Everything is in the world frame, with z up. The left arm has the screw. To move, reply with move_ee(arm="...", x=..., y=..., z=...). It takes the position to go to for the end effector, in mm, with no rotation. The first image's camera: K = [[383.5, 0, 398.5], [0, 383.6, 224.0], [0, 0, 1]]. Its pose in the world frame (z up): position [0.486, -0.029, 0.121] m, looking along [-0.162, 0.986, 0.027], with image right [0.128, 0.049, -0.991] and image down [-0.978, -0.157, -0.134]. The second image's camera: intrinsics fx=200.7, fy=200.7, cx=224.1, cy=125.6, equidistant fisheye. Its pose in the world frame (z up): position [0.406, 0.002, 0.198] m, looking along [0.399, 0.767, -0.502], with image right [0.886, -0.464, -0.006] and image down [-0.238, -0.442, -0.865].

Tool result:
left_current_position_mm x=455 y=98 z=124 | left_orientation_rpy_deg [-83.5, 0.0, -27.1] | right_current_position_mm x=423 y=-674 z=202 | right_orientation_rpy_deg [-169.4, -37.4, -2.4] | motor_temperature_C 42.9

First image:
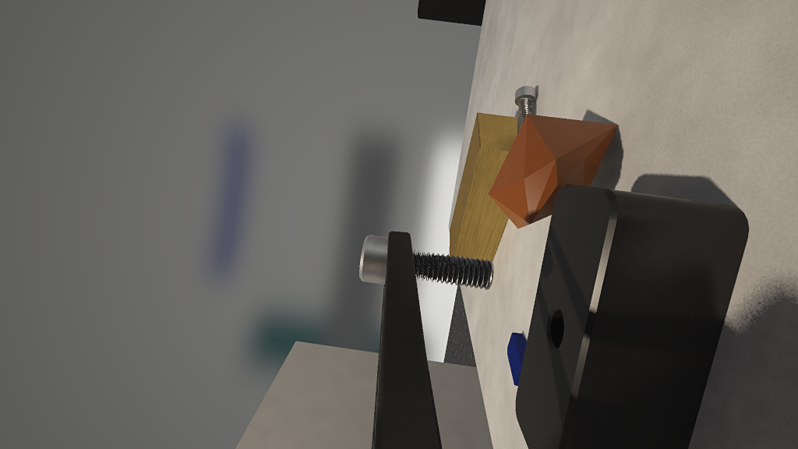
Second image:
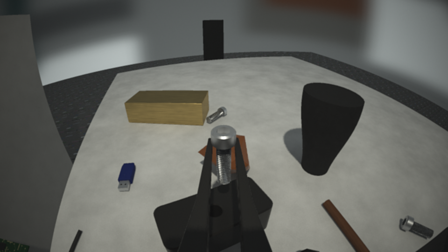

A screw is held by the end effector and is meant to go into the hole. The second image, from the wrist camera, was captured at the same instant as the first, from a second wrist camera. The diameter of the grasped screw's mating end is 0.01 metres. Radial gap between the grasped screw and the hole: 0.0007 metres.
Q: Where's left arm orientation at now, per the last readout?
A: [-83.5, 0.0, -27.1]

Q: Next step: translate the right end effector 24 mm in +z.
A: move_ee(arm="right", x=423, y=-674, z=226)

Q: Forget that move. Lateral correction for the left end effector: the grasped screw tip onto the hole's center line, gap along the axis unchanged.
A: move_ee(arm="left", x=443, y=91, z=124)
